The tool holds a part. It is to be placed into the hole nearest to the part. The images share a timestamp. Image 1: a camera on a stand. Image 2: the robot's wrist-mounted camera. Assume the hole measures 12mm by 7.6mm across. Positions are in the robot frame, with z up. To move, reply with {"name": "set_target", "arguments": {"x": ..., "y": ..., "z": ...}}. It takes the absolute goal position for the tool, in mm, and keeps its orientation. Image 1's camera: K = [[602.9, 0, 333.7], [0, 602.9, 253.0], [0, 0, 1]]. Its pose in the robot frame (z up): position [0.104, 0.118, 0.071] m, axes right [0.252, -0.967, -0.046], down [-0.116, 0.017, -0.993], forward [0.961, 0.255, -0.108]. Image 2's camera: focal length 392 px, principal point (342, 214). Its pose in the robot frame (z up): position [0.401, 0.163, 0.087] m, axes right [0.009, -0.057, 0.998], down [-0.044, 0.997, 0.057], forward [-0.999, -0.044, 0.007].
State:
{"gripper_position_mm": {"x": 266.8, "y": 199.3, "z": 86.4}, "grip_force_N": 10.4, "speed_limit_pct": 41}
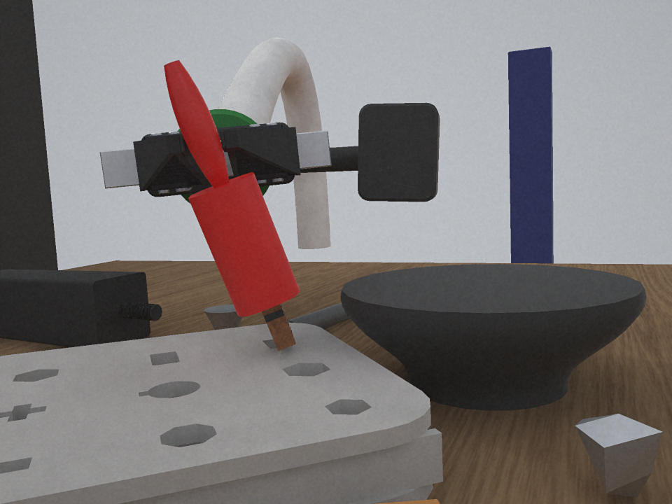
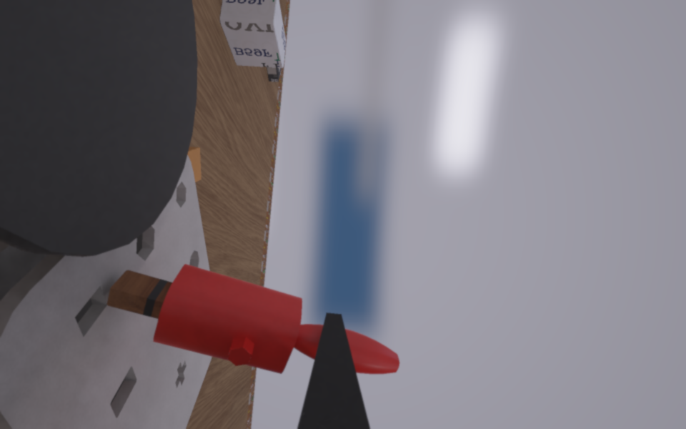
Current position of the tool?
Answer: {"x": 266.8, "y": 199.3, "z": 86.4}

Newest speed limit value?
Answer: 41%
